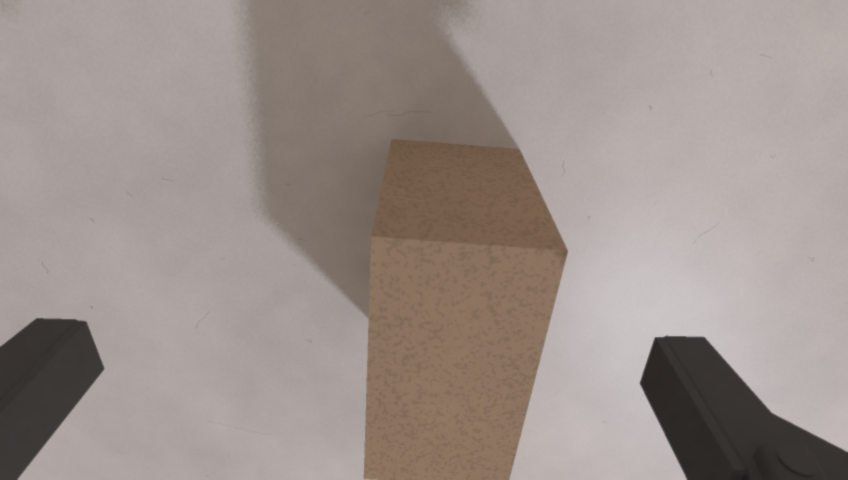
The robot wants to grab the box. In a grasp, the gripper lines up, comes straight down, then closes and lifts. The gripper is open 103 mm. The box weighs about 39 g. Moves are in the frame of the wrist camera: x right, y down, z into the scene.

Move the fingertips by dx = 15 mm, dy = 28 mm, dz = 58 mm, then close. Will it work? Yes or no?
Yes

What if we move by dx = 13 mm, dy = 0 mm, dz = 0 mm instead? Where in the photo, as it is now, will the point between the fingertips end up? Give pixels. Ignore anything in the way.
[441, 352]

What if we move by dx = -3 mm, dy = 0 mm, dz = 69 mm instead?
[383, 304]

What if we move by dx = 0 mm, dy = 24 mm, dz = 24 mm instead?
[382, 432]

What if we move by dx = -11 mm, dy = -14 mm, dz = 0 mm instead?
[313, 274]

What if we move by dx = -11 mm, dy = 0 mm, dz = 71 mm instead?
[361, 303]

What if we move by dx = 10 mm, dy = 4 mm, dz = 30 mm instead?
[426, 341]

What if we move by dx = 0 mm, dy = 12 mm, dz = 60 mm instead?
[392, 346]

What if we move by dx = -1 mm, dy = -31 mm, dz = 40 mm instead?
[382, 202]
